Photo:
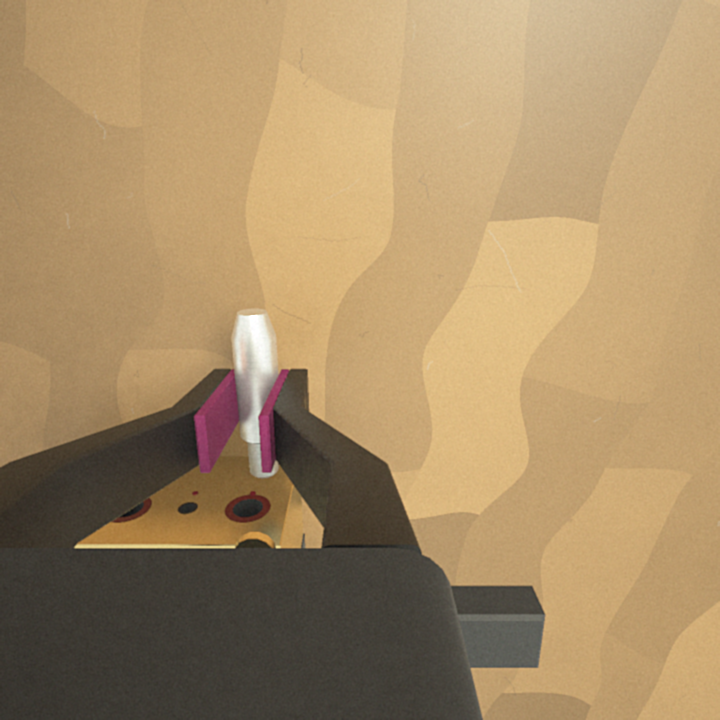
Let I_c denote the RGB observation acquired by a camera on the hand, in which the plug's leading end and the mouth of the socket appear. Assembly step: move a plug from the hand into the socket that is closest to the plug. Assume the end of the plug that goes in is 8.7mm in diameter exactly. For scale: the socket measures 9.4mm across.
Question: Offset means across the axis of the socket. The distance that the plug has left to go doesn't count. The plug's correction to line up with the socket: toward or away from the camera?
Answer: Toward
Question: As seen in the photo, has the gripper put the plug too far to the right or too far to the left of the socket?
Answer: It has put it too far to the right.
